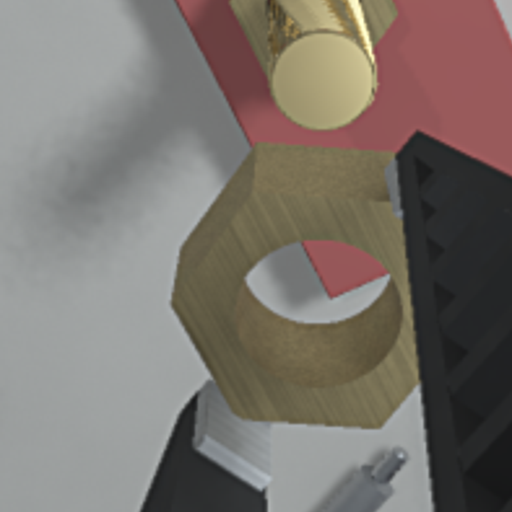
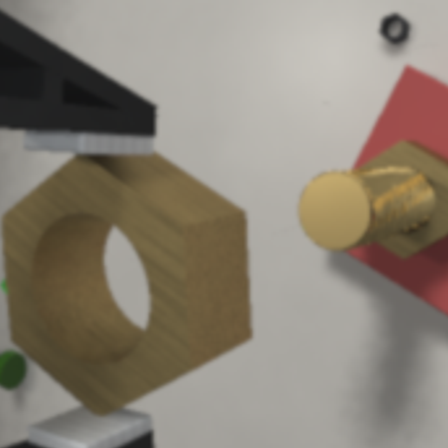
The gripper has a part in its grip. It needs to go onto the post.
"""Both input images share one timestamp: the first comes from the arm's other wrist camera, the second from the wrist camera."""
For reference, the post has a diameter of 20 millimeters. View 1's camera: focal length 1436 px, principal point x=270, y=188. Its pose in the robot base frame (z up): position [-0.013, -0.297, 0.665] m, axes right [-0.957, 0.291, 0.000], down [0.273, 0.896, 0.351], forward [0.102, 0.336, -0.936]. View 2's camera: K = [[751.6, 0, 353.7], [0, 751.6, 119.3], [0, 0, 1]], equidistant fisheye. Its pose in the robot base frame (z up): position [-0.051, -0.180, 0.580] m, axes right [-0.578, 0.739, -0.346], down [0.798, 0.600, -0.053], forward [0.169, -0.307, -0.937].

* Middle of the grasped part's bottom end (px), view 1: x=317, y=256
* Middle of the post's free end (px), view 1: x=322, y=81
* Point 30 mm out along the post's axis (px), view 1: x=329, y=133
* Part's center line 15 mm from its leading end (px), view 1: x=318, y=307
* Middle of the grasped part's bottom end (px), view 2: x=157, y=269
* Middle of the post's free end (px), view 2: x=334, y=211
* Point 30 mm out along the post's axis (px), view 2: x=278, y=220
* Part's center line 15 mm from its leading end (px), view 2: x=96, y=287
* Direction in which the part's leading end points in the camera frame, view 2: [0.34, 0.01, 0.94]
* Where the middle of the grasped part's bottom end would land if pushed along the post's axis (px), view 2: x=332, y=231
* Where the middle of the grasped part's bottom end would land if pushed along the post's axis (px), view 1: x=305, y=101
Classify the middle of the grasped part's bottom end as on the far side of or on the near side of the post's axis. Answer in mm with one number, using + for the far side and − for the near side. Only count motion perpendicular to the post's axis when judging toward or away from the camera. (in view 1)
3.4
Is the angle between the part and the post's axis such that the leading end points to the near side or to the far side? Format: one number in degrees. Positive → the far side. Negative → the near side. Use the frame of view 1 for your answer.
-2
